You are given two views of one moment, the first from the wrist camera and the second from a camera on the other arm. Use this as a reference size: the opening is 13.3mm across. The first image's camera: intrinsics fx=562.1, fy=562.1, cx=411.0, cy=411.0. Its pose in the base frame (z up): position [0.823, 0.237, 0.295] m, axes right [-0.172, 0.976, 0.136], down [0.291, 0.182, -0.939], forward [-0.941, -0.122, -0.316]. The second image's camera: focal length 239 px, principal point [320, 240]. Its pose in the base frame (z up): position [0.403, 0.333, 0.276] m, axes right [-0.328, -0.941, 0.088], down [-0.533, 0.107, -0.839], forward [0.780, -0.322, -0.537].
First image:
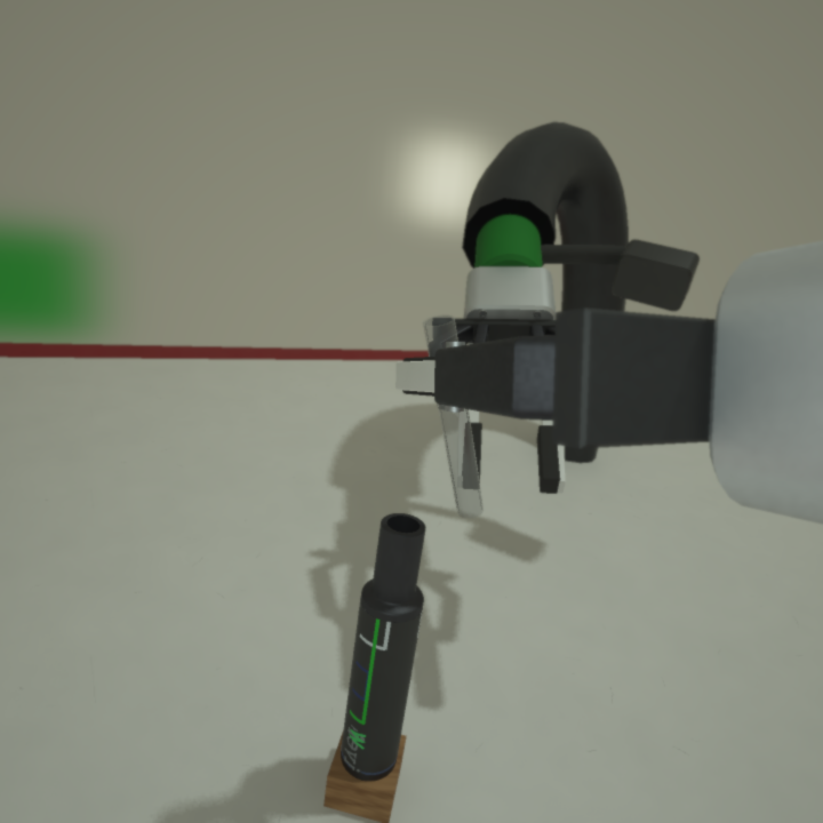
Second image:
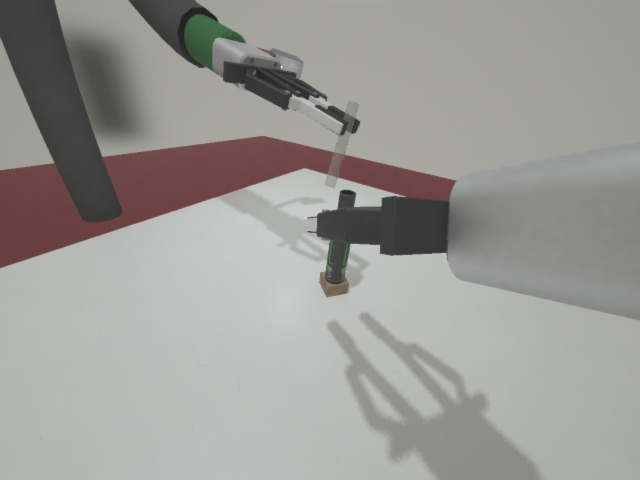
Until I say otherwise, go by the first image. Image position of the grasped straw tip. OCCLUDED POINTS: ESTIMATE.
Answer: [470, 509]
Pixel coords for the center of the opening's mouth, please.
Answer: [403, 524]
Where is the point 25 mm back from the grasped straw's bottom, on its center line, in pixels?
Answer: [461, 457]
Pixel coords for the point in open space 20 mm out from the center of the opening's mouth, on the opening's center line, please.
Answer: [410, 478]
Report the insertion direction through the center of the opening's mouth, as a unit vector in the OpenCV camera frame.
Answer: [-0.14, 0.94, 0.32]
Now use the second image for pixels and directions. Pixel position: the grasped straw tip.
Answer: [329, 186]
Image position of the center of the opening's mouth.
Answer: [348, 192]
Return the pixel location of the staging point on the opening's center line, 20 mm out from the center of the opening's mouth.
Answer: [350, 174]
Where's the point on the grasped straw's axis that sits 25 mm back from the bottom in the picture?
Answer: [336, 162]
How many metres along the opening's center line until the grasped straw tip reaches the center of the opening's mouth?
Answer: 0.0094 m
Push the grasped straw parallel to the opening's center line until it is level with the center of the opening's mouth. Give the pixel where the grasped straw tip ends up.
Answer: [328, 195]
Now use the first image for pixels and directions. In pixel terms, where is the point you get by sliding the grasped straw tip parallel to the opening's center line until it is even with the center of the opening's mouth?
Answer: [466, 530]
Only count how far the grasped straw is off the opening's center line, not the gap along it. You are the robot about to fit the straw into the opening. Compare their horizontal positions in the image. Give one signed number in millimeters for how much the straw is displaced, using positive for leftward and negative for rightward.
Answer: -25.2 mm
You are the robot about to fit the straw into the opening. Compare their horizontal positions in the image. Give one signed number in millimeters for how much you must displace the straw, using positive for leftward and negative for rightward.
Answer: +25.2 mm
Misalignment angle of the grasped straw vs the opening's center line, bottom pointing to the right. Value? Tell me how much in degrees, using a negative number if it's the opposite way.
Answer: 17
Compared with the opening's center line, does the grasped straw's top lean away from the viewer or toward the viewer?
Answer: toward
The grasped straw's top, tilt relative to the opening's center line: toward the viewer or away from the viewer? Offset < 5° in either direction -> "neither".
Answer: toward
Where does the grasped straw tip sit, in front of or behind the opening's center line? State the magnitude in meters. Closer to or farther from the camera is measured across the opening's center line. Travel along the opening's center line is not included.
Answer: 0.0041 m behind
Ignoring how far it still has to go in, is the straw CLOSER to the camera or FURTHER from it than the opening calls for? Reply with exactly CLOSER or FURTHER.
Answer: FURTHER
